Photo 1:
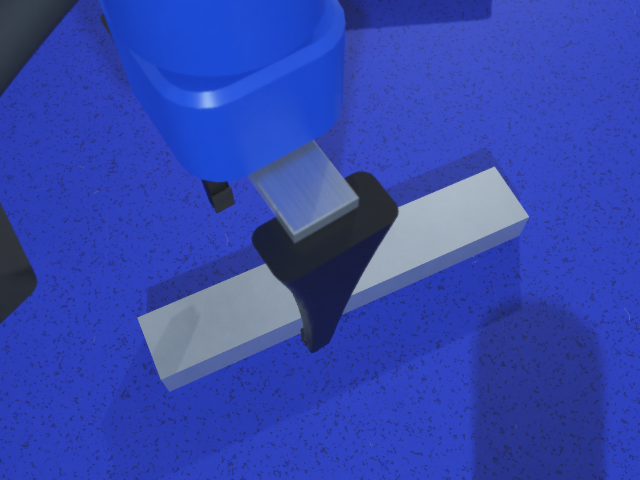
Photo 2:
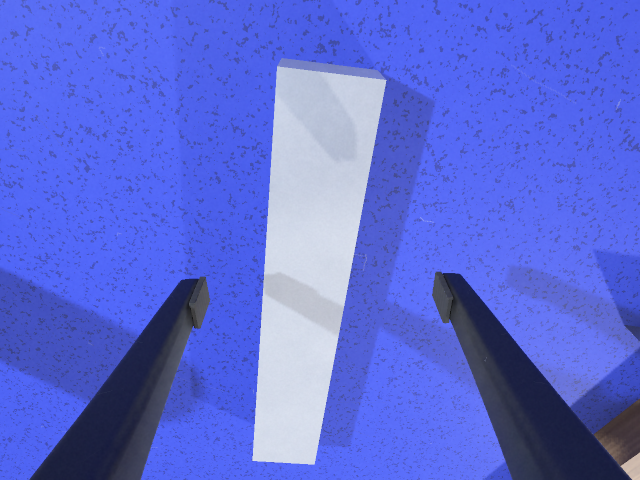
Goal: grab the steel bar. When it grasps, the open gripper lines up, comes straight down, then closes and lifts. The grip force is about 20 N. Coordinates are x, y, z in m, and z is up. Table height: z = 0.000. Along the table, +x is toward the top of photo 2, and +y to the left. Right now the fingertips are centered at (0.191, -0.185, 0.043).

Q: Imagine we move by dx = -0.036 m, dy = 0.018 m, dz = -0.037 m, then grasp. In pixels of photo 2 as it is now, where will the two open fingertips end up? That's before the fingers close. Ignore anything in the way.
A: (197, 303) and (363, 300)

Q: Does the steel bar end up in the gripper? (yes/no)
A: yes

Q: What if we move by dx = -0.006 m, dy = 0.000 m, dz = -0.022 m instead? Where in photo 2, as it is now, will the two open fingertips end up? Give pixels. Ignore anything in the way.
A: (222, 267) and (416, 263)

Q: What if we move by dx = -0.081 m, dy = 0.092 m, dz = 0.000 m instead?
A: (19, 441) and (195, 437)
